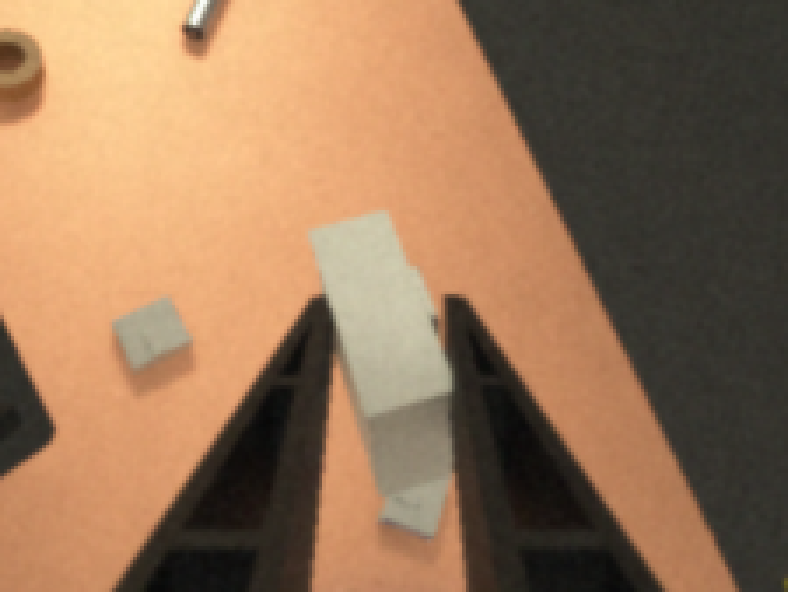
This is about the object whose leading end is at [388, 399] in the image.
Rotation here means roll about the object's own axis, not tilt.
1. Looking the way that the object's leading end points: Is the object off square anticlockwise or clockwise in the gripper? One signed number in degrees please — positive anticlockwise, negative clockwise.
17
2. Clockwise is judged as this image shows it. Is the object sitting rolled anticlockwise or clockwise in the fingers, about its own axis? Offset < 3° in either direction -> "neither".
Anticlockwise
